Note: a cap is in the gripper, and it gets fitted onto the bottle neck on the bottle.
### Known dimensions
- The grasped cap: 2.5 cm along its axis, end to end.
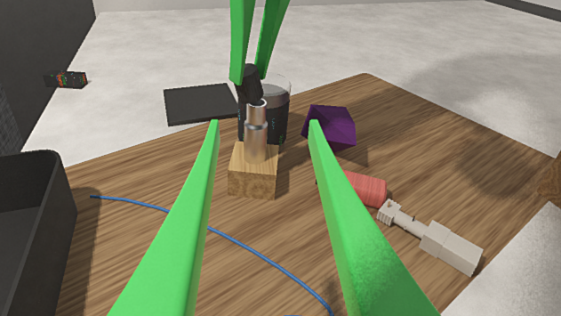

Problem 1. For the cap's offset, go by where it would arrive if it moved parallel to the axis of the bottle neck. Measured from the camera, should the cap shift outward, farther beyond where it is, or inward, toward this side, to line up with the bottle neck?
Outward

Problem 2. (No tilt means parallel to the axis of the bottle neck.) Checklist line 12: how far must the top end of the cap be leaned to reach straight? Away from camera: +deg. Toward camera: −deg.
5°

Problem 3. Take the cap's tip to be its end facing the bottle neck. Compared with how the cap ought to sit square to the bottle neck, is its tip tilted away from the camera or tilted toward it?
Away from the camera

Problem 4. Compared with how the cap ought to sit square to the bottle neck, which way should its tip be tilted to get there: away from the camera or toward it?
Toward it

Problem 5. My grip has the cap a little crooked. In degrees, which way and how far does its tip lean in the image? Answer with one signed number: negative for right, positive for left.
-15°

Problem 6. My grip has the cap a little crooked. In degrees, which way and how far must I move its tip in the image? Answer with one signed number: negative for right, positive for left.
15°

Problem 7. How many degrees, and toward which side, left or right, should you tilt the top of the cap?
15 degrees, right

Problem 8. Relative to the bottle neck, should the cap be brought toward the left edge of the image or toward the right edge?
It should be brought toward the right edge.
